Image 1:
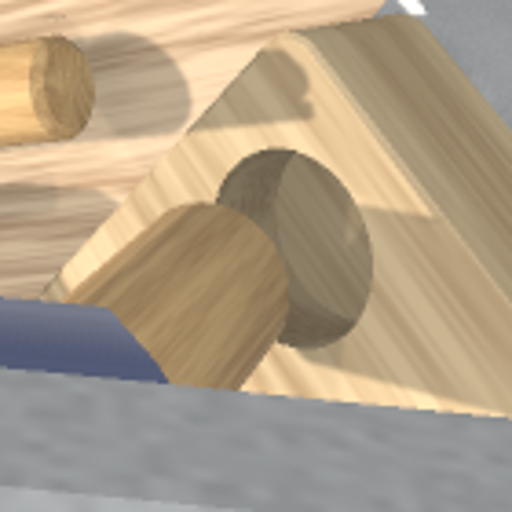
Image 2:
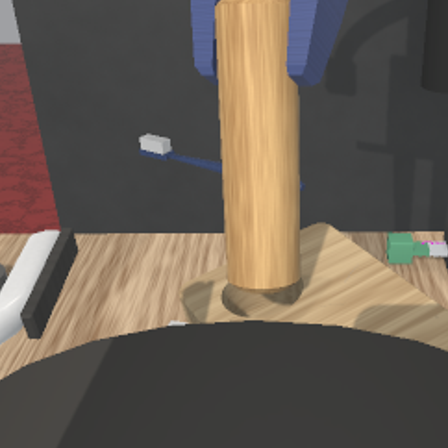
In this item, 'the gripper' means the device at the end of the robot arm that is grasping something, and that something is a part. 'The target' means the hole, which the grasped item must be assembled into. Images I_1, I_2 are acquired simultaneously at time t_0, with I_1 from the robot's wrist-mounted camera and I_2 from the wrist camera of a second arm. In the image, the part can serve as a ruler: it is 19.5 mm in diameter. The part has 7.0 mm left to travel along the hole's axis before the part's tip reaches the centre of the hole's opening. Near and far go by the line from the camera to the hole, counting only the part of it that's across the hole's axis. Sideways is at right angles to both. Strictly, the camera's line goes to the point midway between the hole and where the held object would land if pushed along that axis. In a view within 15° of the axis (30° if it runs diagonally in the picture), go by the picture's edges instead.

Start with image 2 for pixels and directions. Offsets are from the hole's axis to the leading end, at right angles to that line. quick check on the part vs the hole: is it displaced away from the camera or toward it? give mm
toward the camera, 7 mm

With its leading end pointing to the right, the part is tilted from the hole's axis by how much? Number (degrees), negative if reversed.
-10

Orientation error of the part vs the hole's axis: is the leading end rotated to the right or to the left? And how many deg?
Left, 10°

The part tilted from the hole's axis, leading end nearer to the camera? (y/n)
Yes

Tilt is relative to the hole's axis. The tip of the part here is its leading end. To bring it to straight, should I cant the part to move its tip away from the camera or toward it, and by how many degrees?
Tip away from the camera, 17°

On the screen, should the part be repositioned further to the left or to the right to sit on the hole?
It should be repositioned further to the left.

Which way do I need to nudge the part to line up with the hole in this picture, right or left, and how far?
Left, 1 mm
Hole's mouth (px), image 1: [288, 247]
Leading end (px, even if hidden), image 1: [214, 279]
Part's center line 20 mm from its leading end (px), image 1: [161, 336]
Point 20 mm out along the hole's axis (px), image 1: [187, 281]
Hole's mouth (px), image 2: [262, 290]
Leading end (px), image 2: [264, 284]
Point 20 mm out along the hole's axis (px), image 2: [249, 231]
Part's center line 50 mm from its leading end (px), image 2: [258, 90]
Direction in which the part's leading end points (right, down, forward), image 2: [0.01, 0.96, 0.30]
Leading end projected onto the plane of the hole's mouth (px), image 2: [268, 304]
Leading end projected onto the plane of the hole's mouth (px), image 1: [248, 268]
